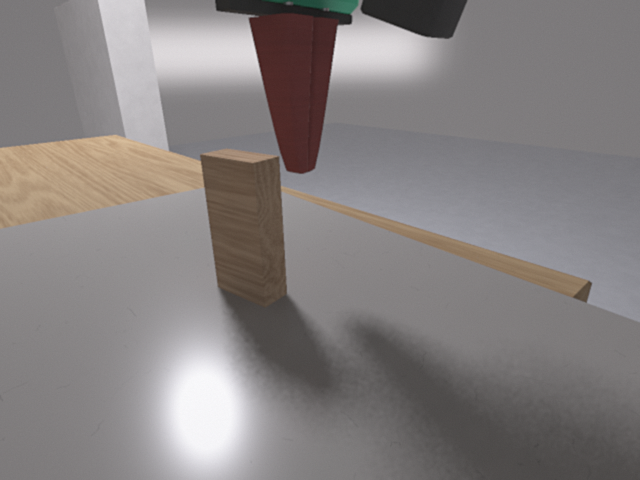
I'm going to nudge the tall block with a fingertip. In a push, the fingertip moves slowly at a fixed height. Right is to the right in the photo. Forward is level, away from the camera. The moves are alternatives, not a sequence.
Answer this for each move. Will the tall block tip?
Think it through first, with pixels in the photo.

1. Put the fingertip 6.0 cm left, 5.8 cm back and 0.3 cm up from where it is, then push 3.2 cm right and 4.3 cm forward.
Center of mass: (245, 227)
Path: (184, 194) to (255, 174)
The push is 7.8 cm up, and the edge of the base is 1.1 cm past the center of mass.
Tipping takes table friction over about 0.1, and most tables have more.
Answer: Yes.

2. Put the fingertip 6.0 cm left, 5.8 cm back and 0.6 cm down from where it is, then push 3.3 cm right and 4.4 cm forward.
Center of mass: (245, 227)
Path: (185, 209) to (257, 186)
The push is 7.0 cm up, and the edge of the base is 1.1 cm past the center of mass.
Tipping takes table friction over about 0.2, and most tables have more.
Answer: Yes.
